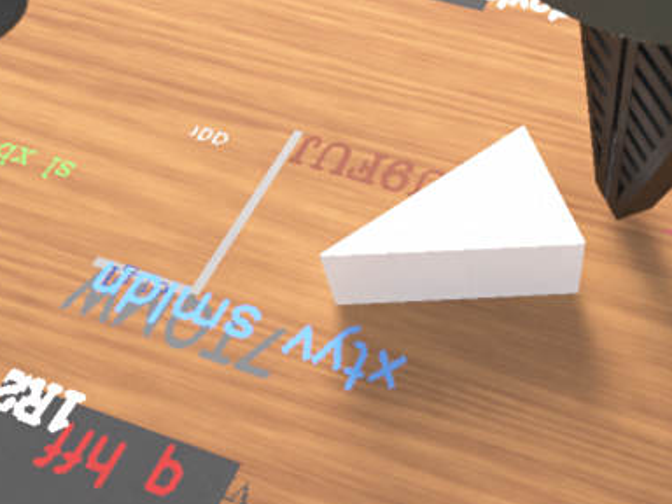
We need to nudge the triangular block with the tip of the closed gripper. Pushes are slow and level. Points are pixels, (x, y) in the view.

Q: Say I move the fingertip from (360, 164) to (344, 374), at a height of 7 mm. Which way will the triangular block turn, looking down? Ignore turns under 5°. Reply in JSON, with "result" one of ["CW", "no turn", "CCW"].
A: {"result": "CCW"}
